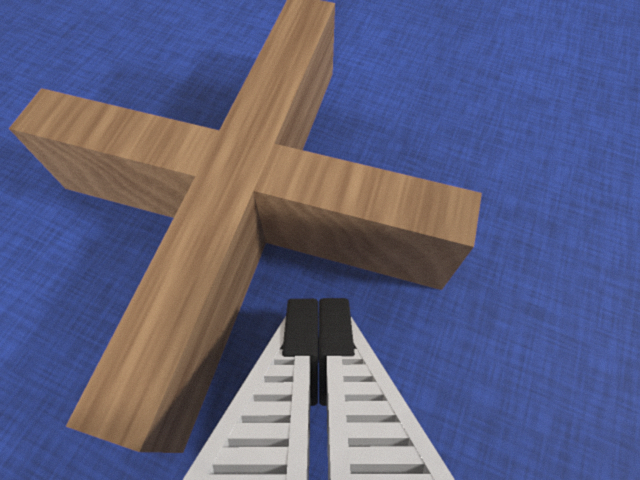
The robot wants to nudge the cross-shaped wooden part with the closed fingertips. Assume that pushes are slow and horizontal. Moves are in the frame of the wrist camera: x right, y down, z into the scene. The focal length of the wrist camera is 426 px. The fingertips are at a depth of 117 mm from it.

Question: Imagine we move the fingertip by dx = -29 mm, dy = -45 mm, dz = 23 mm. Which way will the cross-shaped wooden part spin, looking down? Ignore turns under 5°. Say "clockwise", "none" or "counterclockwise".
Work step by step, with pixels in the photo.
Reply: The push goes from (318, 322) to (231, 170).
In the photo, it goes mostly up.
The center of mass is at (244, 190). Projected to the push's height, it's at (246, 200).
The push's line passes through the center of mass.
Pushing up, through the center of mass, slides it with almost no turn.
Answer: none
